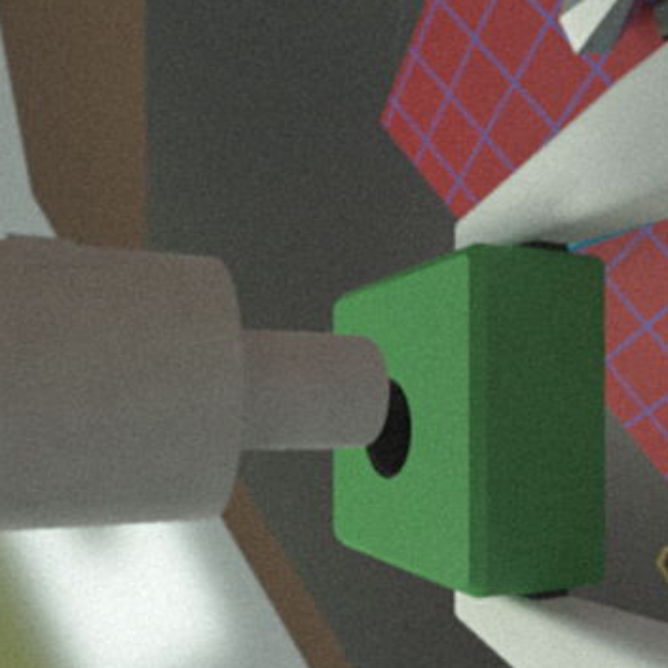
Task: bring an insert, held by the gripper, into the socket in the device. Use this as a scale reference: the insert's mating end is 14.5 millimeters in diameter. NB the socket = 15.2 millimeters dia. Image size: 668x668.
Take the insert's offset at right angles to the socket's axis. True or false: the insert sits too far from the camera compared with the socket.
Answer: False
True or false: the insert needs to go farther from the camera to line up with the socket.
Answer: True
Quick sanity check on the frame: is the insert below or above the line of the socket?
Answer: Above
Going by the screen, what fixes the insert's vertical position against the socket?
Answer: Bring it lower
